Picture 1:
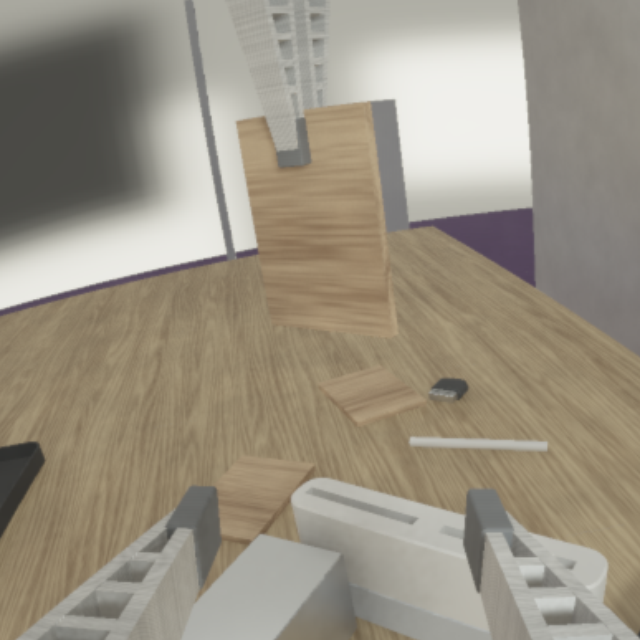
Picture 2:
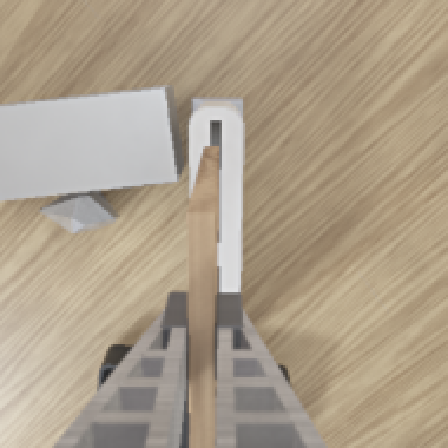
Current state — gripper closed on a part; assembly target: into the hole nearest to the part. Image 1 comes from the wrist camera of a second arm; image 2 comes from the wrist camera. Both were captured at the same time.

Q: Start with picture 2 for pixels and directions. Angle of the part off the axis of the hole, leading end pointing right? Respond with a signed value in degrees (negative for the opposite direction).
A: 0

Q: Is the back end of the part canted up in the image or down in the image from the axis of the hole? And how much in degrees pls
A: 0°
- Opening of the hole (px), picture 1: x=359, y=505
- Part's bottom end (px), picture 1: x=331, y=329
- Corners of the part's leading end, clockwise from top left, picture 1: x=272, y=325, x=279, y=321, x=398, y=334, x=391, y=338
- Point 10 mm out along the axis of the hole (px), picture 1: x=356, y=487
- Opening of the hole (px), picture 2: x=215, y=183
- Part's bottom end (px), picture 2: x=211, y=234
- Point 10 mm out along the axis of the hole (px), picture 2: x=214, y=187
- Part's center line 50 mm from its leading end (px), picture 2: x=207, y=288
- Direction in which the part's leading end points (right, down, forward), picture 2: [-0.02, -0.33, 0.94]
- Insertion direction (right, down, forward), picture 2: [-0.02, -0.33, 0.94]
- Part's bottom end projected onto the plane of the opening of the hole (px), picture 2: x=214, y=183
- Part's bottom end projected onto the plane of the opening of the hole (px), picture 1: x=358, y=505
